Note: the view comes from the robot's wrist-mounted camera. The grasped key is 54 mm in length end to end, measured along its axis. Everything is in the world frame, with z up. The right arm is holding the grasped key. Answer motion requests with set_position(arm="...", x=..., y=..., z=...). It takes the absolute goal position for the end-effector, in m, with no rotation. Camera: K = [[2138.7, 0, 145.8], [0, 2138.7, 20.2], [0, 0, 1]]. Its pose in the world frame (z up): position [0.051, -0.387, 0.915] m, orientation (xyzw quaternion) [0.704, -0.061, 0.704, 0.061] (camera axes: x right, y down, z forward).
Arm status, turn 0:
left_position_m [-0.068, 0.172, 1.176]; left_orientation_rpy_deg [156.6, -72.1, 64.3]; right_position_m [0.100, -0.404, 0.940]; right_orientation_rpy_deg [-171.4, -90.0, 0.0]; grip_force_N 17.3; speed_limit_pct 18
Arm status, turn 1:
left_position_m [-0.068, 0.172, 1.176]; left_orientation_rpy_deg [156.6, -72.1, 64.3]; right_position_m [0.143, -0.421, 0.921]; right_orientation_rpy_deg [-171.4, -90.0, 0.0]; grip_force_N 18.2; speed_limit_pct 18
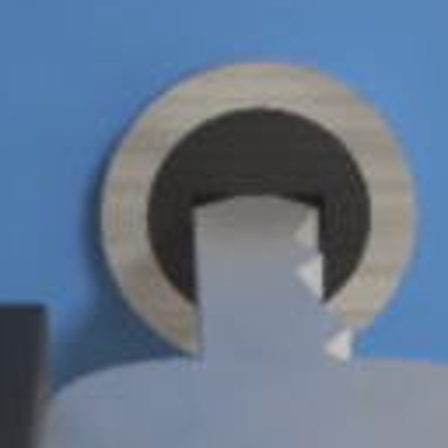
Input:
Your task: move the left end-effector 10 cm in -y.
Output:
set_position(arm="left", x=-0.068, y=0.072, z=1.176)
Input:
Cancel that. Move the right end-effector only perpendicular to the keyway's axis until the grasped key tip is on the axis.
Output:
set_position(arm="right", x=0.143, y=-0.421, z=0.921)
